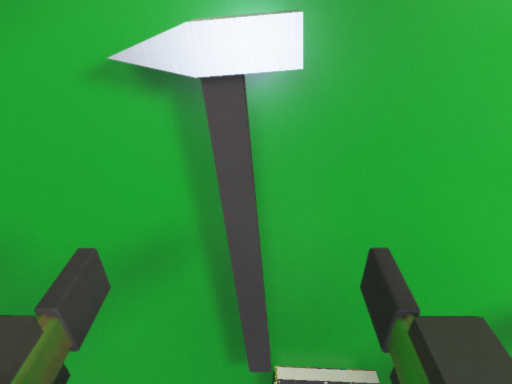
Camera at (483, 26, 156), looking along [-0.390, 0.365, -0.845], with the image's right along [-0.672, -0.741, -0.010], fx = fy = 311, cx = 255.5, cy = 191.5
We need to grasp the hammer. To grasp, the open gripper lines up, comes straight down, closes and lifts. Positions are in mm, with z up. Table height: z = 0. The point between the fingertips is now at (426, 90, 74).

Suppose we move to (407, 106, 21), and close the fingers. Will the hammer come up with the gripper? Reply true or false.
false
